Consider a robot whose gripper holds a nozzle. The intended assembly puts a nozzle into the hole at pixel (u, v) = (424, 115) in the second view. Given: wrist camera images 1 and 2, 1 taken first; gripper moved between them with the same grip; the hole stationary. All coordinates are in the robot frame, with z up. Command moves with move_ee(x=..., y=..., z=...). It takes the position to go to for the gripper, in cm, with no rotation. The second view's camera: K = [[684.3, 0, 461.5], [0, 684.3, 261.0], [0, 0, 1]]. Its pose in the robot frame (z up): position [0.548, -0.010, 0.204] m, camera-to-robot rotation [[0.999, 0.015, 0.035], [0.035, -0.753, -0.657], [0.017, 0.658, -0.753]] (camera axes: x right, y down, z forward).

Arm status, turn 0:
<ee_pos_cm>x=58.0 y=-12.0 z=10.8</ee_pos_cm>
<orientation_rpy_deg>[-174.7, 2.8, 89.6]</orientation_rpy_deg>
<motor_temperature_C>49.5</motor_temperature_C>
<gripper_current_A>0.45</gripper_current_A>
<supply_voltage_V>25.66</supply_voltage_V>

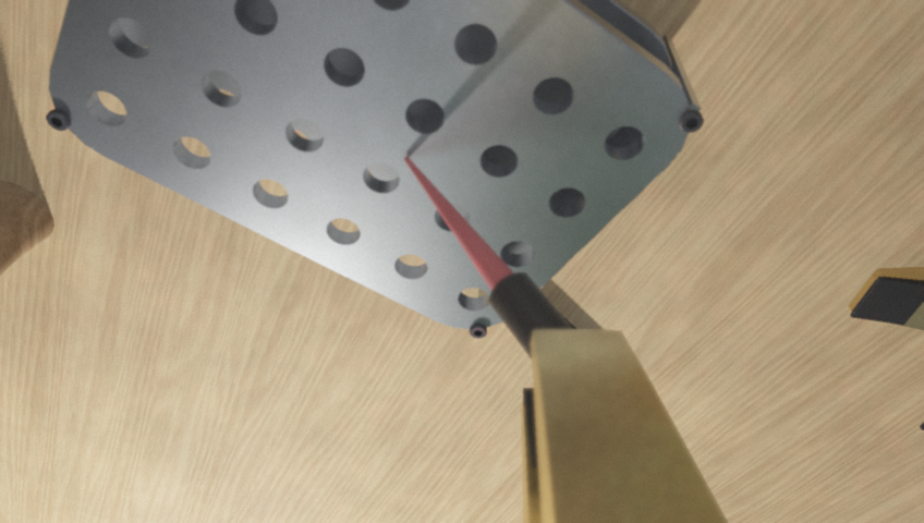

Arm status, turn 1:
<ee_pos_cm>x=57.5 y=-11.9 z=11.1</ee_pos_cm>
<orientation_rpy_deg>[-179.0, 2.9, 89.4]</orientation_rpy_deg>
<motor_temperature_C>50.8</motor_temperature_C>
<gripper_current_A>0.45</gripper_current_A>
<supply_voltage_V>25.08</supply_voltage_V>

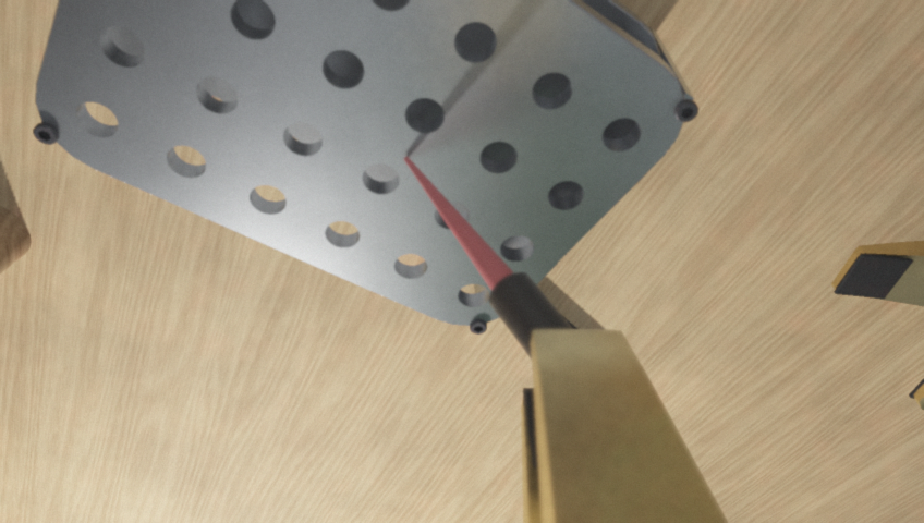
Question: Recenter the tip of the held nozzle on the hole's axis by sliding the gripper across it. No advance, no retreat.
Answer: move_ee(x=58.0, y=-10.7, z=11.1)

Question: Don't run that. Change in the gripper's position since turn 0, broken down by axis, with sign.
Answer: x=-0.5 y=0.1 z=0.3
